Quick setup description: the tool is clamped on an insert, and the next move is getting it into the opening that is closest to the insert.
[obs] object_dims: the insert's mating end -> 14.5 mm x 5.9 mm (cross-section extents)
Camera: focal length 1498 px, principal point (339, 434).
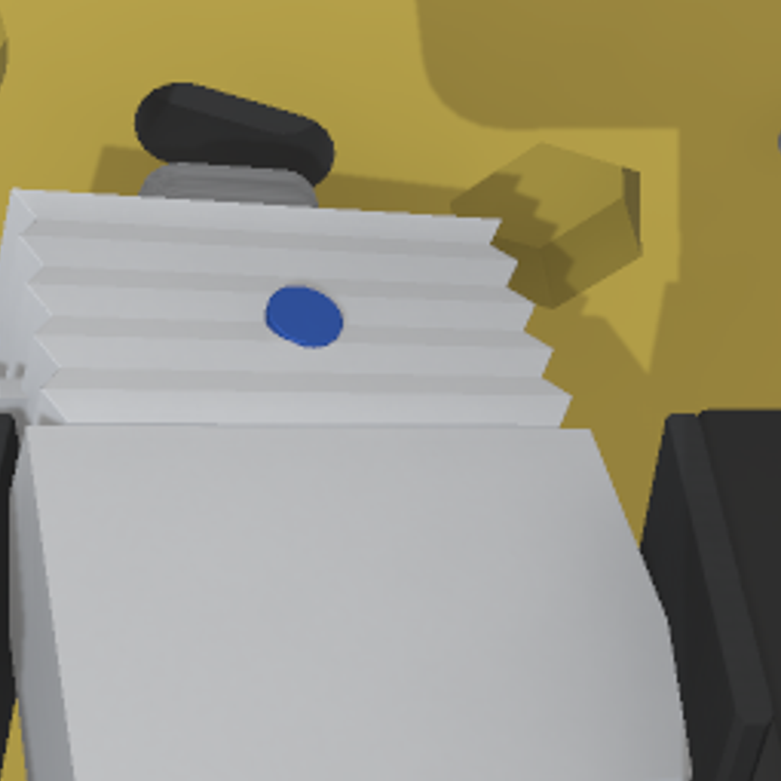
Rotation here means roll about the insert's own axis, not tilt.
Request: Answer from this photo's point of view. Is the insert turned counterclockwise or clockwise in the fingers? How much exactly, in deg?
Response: 18 deg clockwise
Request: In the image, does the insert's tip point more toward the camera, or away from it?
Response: away
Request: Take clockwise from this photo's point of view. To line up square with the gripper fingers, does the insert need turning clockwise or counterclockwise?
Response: counterclockwise
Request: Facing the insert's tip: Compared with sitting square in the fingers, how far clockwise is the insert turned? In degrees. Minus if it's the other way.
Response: -18
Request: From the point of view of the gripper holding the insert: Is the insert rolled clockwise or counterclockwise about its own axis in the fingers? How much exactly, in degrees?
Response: 18 deg clockwise
